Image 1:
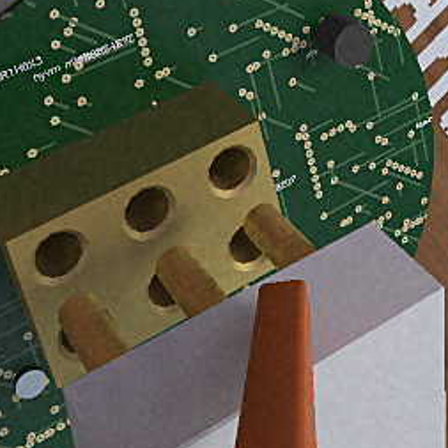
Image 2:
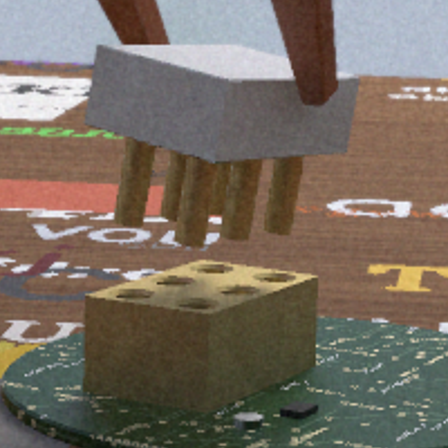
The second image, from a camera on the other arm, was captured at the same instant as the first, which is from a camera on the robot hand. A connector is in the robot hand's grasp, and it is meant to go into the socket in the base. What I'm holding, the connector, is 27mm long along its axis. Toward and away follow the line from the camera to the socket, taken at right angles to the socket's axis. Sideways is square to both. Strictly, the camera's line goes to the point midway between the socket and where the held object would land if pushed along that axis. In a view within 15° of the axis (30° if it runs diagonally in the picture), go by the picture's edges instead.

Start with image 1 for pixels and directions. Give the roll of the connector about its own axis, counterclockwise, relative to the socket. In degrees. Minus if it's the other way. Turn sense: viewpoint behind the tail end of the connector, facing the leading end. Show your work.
Across its leading end, its midline runs from (72, 357) to (274, 251)
Matched to the socket, that would run from (74, 364) to (273, 244)
So it's rolled about 5° clockwise
Answer: -5

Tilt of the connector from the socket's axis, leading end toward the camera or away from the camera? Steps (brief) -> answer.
If it were straight, the connector would be seen about 40° from end-on
It's seen about 48° from end-on
Its tail end leans 48 - 40 = 8° away from the camera, so its leading end points toward the camera
Answer: toward
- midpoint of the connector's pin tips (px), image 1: (178, 301)
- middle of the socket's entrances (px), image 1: (160, 251)
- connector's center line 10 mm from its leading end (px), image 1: (219, 356)
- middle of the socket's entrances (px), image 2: (205, 285)
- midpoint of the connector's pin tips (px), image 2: (203, 227)
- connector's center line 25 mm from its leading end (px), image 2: (230, 74)
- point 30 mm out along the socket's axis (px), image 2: (209, 99)
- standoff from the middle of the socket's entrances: 9.7 mm
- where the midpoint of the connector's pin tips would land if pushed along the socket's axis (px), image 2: (202, 287)
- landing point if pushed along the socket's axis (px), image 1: (150, 260)
